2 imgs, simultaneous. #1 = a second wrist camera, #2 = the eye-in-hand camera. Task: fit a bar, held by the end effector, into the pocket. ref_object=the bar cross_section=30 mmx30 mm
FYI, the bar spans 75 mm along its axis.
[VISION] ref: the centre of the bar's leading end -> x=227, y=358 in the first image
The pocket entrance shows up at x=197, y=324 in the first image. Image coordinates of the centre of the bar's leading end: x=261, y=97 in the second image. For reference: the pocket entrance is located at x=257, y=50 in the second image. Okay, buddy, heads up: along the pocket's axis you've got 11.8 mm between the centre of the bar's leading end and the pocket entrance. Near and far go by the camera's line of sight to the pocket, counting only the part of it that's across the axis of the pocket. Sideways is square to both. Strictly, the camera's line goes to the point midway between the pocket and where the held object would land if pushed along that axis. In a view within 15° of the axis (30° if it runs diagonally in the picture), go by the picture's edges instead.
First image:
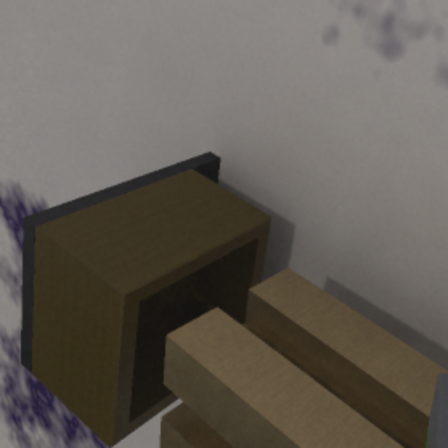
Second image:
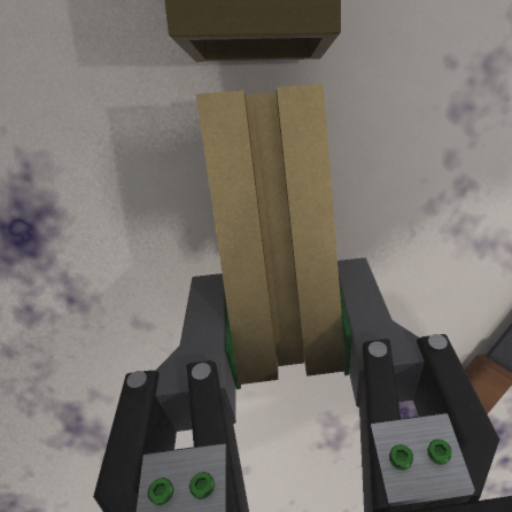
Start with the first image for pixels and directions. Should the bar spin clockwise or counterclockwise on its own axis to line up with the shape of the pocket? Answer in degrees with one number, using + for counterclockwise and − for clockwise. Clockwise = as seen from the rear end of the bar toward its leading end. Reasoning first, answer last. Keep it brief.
Across its leading end, its midline runs from x=162, y=400 to x=281, y=323
Matched to the pocket, that would run from x=162, y=400 to x=281, y=323
So it's rolled about 0°
Final answer: 0
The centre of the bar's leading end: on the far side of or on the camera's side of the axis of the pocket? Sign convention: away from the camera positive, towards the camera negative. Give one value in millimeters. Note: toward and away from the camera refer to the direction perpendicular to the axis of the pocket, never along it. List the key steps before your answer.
The first image: leading end at x=227, y=358, pocket at x=197, y=324
The second image: leading end at x=261, y=97, pocket at x=257, y=50
Let g be the gap along the axis, d the offset away from the first image's camera, and s the offset downward in the first image
s ≈ 1.7 mm
In the first image it looks 9.2 mm out along the axis: 0.85 g + 0.53 d = 9.2
In the second image it looks 0.1 mm across the axis (right is positive): -0.79 d - 0.61 s = 0.1
Solving: g = 11.7 mm, d = -1.4 mm
Final answer: -1.4
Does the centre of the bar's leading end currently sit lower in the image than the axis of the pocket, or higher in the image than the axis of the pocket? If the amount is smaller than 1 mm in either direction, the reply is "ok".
Lower
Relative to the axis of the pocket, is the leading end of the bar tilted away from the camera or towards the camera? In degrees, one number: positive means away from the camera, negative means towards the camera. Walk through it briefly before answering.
Leading end at x=227, y=358
30 mm back along its center line: x=332, y=442
If it were straight, that would be at x=338, y=442
The difference has a component of 4.0 px towards the camera
At about 1.68 px/mm, that's 4.0 / 1.68 = 2.4 mm
Its rear end leans asin(2.4 / 30) = 5° that way, so its leading end points away from the camera
Final answer: 5
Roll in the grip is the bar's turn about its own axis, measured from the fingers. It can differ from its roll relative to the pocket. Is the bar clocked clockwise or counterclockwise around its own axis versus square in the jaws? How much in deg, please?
0°
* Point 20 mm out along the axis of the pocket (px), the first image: x=263, y=373
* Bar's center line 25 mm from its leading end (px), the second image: x=271, y=191
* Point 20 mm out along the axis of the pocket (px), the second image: x=262, y=129
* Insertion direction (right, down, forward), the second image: [-0.03, -0.95, -0.31]
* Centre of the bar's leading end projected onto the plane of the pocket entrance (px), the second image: x=258, y=48
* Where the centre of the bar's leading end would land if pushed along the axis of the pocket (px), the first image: x=189, y=329
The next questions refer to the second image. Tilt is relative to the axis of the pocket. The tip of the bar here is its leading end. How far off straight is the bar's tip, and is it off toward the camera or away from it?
4°, away from the camera
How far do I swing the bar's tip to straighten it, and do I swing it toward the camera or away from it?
4°, toward the camera
